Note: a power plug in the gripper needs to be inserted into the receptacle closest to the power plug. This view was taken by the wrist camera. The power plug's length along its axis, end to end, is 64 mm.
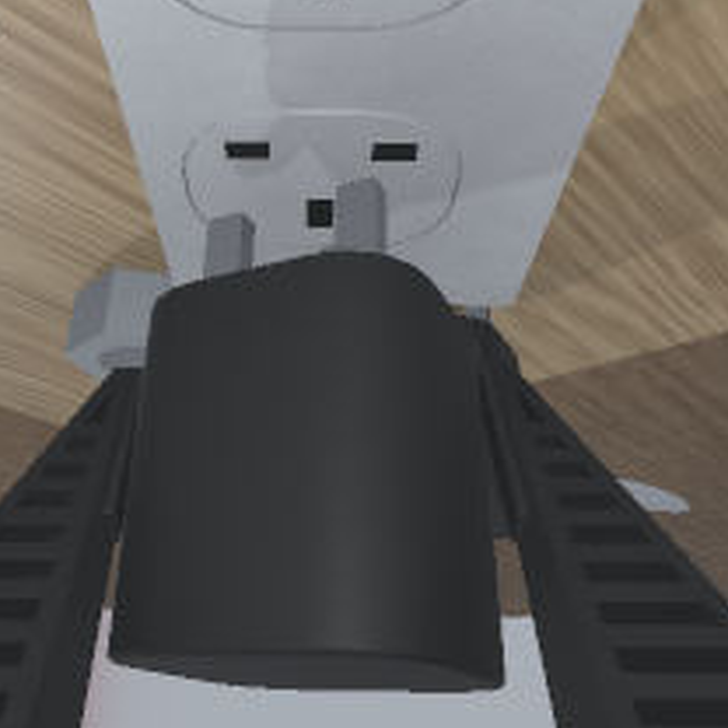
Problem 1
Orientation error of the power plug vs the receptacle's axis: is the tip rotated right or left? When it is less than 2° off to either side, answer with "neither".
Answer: neither
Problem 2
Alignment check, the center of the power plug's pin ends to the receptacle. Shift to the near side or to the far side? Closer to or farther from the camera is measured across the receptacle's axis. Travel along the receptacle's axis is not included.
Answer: Near side
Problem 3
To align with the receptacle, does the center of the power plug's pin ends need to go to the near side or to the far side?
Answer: Near side
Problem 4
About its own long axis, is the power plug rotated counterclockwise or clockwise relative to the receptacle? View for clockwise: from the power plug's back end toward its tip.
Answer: Counterclockwise
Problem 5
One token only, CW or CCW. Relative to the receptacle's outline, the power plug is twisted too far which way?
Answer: CCW
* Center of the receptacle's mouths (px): (320, 188)
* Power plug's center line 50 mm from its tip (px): (314, 555)
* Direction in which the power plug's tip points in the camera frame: [0.05, -0.86, 0.50]
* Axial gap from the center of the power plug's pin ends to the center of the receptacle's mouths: 5.4 mm
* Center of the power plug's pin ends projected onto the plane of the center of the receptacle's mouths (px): (321, 206)
